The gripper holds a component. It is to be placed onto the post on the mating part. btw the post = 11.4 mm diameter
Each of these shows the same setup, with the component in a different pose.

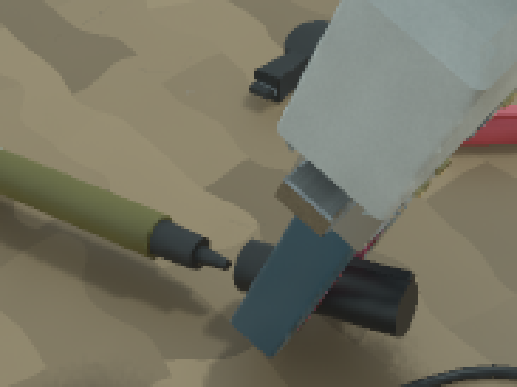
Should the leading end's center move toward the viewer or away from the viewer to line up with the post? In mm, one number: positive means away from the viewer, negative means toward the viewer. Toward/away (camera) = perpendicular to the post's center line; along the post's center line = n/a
-1
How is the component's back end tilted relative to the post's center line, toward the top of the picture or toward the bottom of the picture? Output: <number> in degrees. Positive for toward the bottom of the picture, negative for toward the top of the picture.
-6.0
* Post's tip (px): (227, 265)

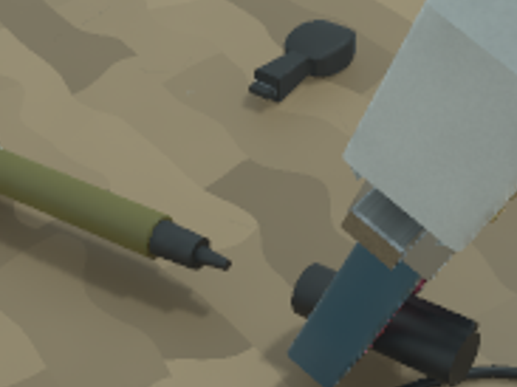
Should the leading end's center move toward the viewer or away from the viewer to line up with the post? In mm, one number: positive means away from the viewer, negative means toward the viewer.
-1
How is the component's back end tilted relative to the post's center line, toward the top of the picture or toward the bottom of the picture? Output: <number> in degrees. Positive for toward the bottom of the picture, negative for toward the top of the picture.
1.7
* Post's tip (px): (227, 265)

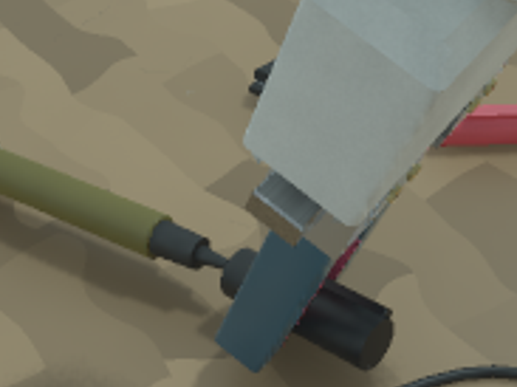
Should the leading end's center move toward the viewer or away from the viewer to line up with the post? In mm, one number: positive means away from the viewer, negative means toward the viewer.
-1
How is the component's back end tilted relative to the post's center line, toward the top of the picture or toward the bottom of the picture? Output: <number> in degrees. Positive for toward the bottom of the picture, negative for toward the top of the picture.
4.3
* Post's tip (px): (227, 265)

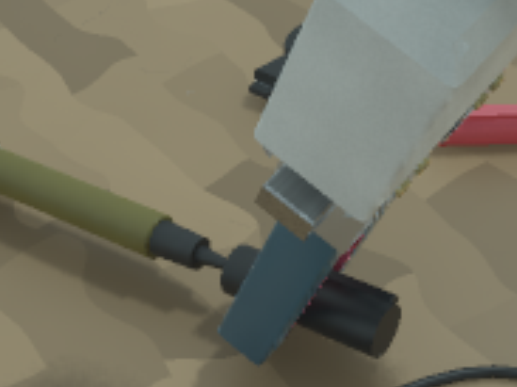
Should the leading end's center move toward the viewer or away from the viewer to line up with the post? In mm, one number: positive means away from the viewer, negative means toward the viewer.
0
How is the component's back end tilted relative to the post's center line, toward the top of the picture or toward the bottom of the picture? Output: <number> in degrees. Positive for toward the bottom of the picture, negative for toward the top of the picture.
0.0
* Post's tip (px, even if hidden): (227, 265)

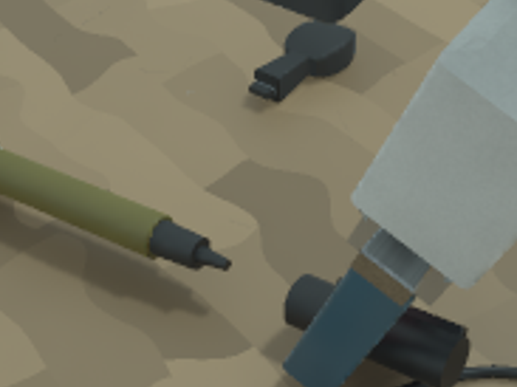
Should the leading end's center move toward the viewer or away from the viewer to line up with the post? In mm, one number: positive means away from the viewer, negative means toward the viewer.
-4
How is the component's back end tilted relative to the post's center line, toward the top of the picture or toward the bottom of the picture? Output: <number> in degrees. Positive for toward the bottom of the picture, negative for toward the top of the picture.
0.0
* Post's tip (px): (227, 265)

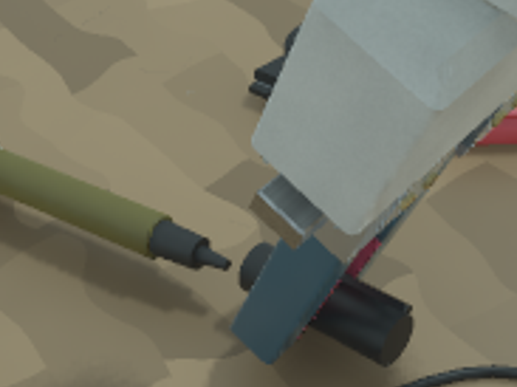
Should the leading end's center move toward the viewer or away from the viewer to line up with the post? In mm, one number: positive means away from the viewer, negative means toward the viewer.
-3
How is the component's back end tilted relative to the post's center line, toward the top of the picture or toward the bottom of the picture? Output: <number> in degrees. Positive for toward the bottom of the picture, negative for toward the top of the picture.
4.6
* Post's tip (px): (227, 265)

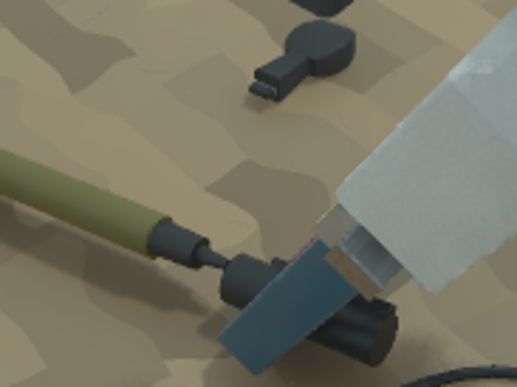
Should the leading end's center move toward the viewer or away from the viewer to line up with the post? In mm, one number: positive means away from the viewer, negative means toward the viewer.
-2
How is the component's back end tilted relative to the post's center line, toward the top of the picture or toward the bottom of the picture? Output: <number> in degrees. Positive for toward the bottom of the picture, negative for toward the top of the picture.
0.0
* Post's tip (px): (227, 265)

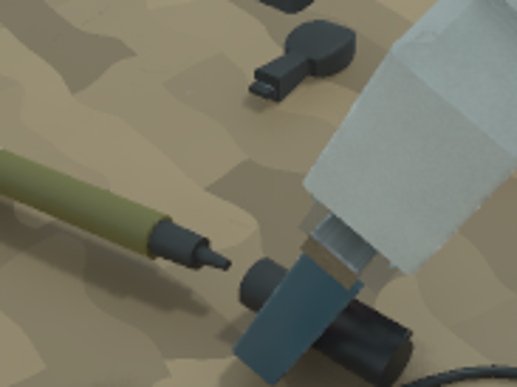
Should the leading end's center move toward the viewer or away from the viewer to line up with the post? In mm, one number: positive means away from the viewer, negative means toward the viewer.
-3
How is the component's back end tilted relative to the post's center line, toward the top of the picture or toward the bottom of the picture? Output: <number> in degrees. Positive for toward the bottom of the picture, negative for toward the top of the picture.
7.2
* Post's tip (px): (227, 265)
